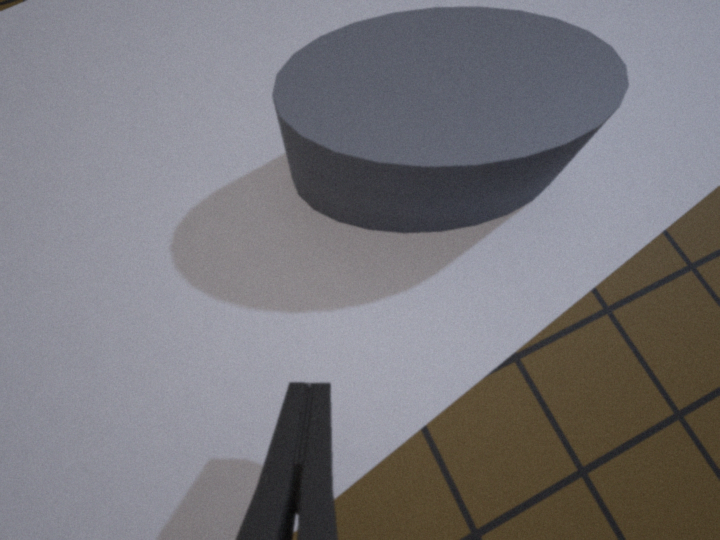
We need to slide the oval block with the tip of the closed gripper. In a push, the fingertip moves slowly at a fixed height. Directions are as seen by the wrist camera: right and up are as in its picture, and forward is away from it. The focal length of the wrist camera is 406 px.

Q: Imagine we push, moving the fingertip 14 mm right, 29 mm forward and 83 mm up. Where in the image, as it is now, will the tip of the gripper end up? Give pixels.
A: [362, 133]

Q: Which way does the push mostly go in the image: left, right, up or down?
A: up

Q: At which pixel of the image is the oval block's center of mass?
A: [438, 128]

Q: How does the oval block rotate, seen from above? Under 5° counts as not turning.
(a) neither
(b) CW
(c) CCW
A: b

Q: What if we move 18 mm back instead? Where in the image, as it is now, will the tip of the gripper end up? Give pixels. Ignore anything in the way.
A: [300, 433]

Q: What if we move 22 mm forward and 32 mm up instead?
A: [319, 283]
